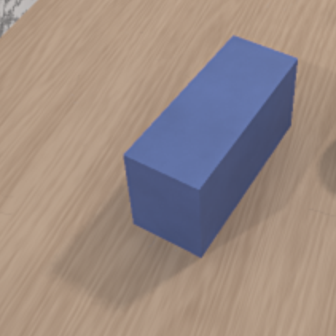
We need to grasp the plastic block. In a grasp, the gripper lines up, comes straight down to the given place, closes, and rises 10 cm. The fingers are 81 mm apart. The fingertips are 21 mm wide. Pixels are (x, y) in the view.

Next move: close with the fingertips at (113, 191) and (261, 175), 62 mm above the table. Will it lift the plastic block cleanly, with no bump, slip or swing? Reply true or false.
false
